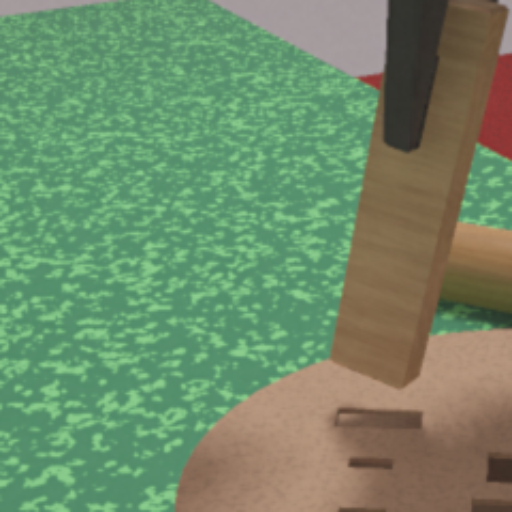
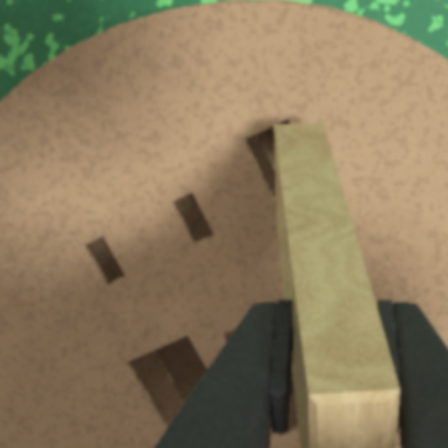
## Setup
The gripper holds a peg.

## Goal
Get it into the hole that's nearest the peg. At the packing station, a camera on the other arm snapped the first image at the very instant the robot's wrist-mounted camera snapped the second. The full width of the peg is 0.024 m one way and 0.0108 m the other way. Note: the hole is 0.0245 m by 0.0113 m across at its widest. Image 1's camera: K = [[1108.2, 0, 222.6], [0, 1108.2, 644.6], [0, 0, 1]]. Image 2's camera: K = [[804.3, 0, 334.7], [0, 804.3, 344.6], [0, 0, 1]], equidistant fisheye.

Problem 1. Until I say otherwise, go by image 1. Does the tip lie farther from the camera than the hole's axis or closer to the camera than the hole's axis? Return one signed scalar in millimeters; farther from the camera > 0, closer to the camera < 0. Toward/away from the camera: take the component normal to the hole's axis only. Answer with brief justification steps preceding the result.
Image 1: tip at [373, 371], hole at [378, 418]
Image 2: tip at [299, 172], hole at [287, 174]
Let g be the gap along the axis, d the offset away from image 1's camera, and s the offset to the right in image 1
s ≈ -1.7 mm
In image 1 it looks 13.3 mm out along the axis: 0.88 g + 0.47 d = 13.3
In image 2 it looks 2.4 mm across the axis (right is positive): 0.8 d + 0.6 s = 2.4
Solving: g = 12.8 mm, d = 4.3 mm
So: 4.3
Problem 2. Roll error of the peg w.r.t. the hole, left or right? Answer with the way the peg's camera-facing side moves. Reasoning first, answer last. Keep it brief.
Across its tip, its midline runs from [340, 357] to [407, 384]
Matched to the hole, that would run from [335, 363] to [411, 378]
So it's rolled about 24° left
So: Left
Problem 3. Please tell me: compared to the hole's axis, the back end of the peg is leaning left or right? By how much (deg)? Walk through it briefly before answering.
Tip at [373, 371]
50 mm back along its center line: [411, 194]
If it were straight, that would be at [376, 192]
The difference has a component of 35.8 px right
At about 3.9 px/mm, that's 35.8 / 3.9 = 9.2 mm
Its back end leans asin(9.2 / 50) = 11° that way, so its tip points left
So: Right, 11°
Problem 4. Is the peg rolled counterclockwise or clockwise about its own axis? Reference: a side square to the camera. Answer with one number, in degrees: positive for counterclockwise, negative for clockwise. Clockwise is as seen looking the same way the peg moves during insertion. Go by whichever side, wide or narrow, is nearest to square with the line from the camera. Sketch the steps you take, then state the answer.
Across its tip, its midline runs from [340, 357] to [407, 384]
Square to the camera, that would run from [335, 363] to [411, 378]
So it's rolled about 24° clockwise
So: -24
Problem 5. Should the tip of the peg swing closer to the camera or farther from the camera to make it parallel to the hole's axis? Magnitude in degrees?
0°
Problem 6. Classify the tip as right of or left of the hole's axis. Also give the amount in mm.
Left, 1.7 mm
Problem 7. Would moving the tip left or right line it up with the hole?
Right
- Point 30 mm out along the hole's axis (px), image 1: [380, 319]
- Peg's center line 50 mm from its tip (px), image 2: [319, 285]
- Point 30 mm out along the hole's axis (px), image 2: [283, 208]
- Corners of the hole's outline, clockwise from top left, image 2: [244, 139], [287, 120], [330, 209], [288, 227]
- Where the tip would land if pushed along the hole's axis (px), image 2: [299, 160]
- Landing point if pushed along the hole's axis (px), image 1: [373, 411]
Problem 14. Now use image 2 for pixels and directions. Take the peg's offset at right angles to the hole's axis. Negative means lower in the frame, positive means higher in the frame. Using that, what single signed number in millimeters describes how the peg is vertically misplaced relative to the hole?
+3.6 mm
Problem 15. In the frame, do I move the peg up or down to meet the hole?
down
